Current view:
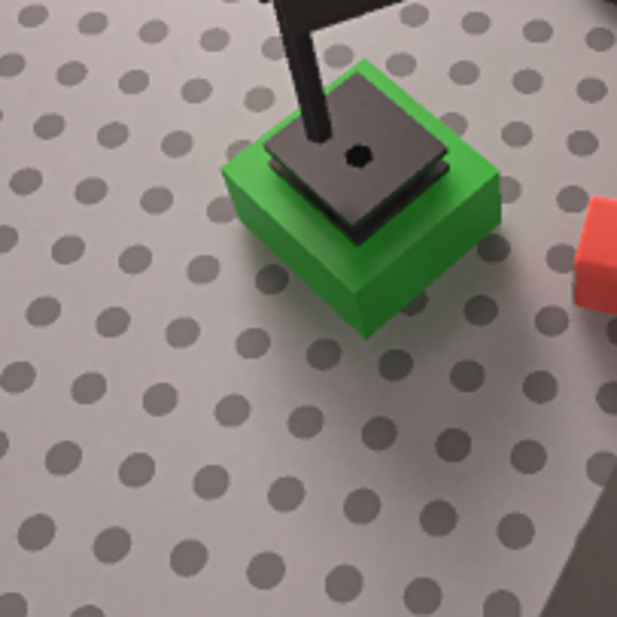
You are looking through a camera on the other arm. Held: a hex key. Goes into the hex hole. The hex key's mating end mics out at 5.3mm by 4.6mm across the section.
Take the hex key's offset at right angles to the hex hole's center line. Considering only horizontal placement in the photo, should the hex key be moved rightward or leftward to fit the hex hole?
It should be moved rightward.

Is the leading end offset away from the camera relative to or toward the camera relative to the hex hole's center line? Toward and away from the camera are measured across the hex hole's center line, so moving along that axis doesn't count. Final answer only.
toward

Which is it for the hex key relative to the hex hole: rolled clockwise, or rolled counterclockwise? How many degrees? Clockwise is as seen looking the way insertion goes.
Unclear from this view: probably between 12° clockwise and 20° counterclockwise. I'd look again from closer, or from another side.

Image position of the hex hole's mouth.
(358, 156)

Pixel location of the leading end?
(320, 133)

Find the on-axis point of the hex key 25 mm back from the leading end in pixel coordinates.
(300, 51)

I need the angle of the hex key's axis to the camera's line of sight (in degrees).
34°

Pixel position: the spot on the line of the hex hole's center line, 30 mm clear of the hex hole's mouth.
(340, 62)

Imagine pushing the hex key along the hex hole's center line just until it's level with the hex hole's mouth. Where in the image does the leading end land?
(330, 177)

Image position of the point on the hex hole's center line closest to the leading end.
(350, 111)
